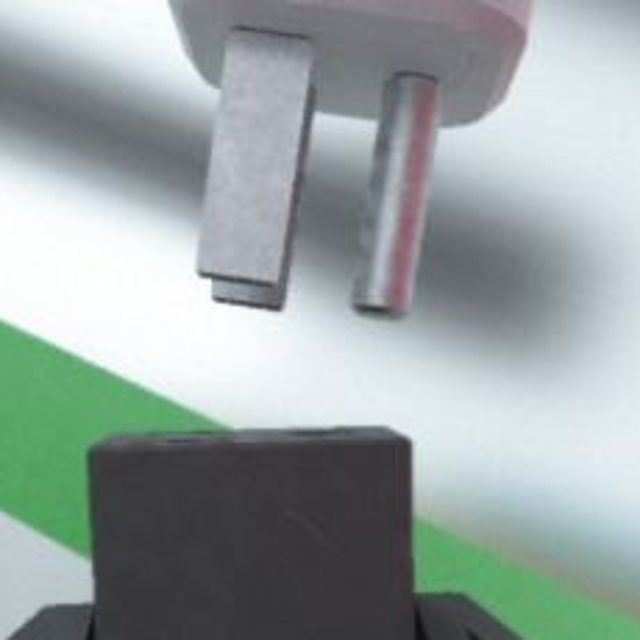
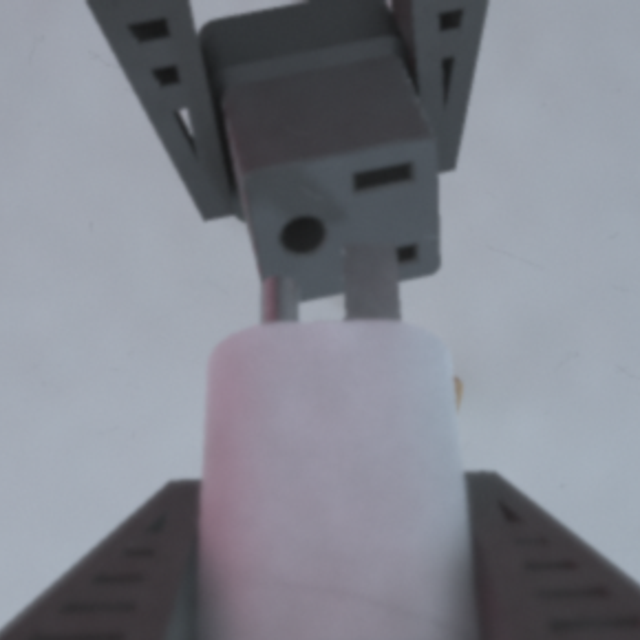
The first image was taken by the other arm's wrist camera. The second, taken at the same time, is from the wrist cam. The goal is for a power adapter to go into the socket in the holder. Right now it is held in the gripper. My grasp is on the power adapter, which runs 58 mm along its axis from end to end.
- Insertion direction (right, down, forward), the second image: [-0.20, -0.77, 0.60]
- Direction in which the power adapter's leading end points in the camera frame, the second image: [-0.03, -0.85, 0.53]
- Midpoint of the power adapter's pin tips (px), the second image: (326, 285)
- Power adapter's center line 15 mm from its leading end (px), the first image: (334, 111)
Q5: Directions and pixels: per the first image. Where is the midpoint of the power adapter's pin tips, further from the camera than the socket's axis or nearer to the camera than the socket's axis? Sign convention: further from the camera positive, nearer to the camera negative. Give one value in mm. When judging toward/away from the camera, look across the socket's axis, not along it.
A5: 0
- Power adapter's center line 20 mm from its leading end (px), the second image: (330, 413)
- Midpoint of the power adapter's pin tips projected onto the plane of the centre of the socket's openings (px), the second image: (311, 235)
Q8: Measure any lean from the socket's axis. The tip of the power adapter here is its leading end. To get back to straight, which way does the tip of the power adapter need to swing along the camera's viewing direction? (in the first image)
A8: Away from the camera
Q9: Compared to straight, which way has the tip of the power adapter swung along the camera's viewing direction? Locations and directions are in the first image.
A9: Toward the camera
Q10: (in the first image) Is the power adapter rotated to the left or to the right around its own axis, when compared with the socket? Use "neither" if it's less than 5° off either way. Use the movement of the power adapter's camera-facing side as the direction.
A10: neither
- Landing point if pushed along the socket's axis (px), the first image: (308, 433)
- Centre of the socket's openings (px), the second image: (348, 228)
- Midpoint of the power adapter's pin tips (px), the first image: (305, 305)
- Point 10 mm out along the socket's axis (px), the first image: (245, 307)
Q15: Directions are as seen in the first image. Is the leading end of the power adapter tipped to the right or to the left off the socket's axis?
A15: Left
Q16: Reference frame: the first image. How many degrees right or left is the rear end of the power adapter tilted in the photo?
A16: 10° right.
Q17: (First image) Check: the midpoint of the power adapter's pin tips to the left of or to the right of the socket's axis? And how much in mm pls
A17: 5 mm right
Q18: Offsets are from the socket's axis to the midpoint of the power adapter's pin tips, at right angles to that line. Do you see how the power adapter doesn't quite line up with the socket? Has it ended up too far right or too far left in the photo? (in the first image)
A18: It's ended up too far right.
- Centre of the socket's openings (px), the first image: (249, 434)
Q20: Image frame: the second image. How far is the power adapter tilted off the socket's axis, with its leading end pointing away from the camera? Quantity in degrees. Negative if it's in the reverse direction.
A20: -4
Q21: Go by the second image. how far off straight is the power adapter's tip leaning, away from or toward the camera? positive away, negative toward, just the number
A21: -4°
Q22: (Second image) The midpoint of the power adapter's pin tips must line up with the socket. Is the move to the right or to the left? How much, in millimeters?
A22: 5 mm right
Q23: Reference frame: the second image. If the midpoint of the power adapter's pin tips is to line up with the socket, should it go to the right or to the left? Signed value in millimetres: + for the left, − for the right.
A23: -5
